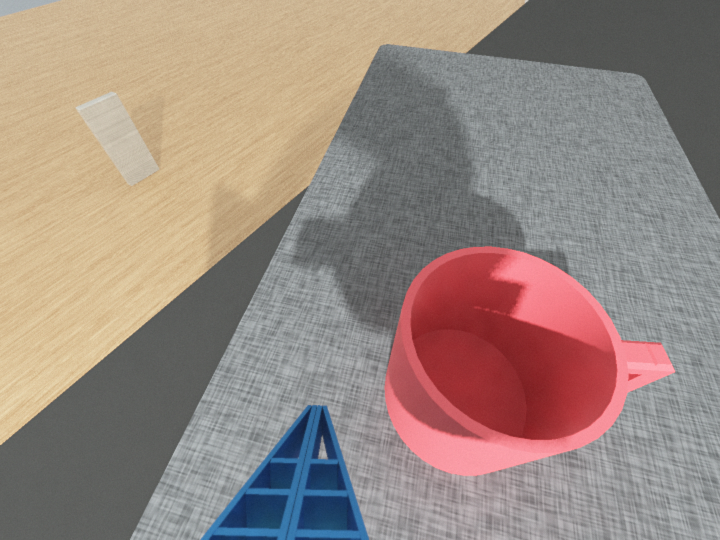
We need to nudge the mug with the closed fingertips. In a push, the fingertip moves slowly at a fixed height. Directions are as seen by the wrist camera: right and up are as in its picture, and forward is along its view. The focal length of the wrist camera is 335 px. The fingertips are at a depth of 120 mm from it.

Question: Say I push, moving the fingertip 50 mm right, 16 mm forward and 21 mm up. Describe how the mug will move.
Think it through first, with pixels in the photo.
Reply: The push goes from [317, 420] to [445, 350].
In the photo, it goes mostly right.
The center of mass is at [485, 373]. Projected to the push's height, it's at [507, 350].
The push's line passes above the center of mass.
Pushing right, above the center of mass, turns it clockwise.
Answer: It slides, and turns clockwise by about 5° (seen from above).
